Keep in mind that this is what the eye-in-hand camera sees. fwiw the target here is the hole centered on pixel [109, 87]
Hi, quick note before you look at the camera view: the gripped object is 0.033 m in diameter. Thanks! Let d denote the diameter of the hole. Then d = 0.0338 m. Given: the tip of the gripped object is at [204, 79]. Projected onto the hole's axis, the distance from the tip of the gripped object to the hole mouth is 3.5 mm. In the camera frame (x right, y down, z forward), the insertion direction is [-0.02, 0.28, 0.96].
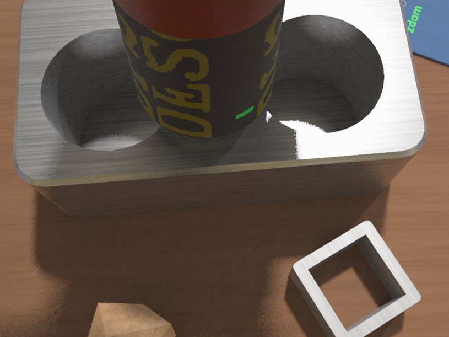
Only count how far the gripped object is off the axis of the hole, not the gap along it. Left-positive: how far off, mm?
-22.7 mm

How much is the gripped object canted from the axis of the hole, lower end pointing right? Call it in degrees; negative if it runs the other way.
-3.8

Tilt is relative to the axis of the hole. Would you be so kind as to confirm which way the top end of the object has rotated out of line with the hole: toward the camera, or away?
Away

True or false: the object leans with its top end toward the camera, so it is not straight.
False

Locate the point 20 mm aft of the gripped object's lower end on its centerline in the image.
[201, 20]

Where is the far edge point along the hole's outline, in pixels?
[93, 31]

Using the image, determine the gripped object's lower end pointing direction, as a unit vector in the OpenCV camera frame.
[-0.05, 0.39, 0.92]

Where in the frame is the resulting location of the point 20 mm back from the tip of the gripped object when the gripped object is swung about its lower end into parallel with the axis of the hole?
[198, 29]

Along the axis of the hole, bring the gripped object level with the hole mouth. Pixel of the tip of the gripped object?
[205, 86]
